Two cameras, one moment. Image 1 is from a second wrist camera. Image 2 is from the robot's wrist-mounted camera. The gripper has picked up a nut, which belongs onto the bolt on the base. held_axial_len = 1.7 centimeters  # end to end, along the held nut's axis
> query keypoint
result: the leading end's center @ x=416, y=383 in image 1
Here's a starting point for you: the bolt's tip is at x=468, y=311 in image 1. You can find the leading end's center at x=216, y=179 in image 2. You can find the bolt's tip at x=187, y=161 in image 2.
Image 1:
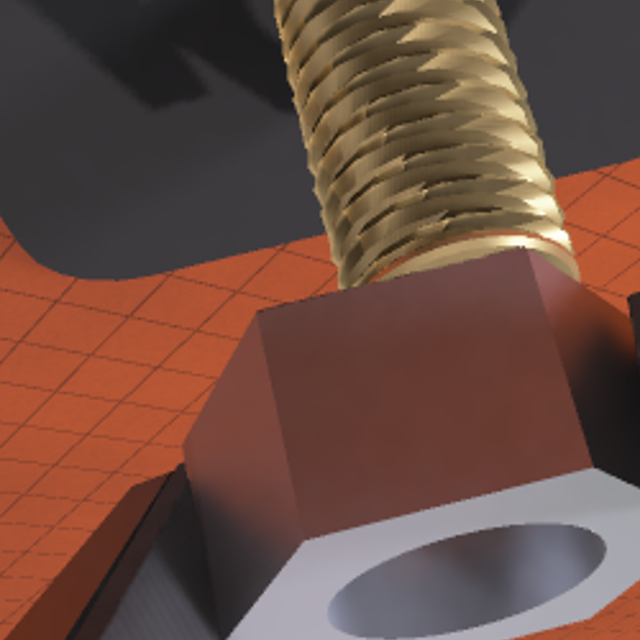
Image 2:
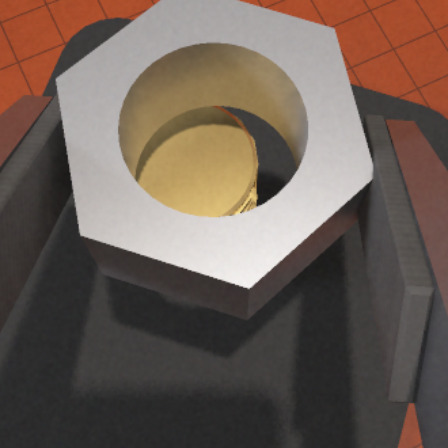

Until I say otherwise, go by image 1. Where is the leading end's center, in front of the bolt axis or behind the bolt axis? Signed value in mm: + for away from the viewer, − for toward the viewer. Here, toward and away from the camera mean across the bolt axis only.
-3.9
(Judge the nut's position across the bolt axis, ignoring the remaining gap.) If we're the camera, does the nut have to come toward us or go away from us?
away from us
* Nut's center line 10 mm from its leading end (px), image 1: x=446, y=499
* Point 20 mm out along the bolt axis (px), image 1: x=530, y=531
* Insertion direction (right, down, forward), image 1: [-0.25, -0.89, 0.38]
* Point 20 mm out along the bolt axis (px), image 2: x=178, y=99
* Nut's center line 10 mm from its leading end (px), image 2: x=215, y=150
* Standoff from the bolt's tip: 7.2 mm
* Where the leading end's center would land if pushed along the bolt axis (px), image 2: x=217, y=198
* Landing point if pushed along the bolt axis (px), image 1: x=396, y=304
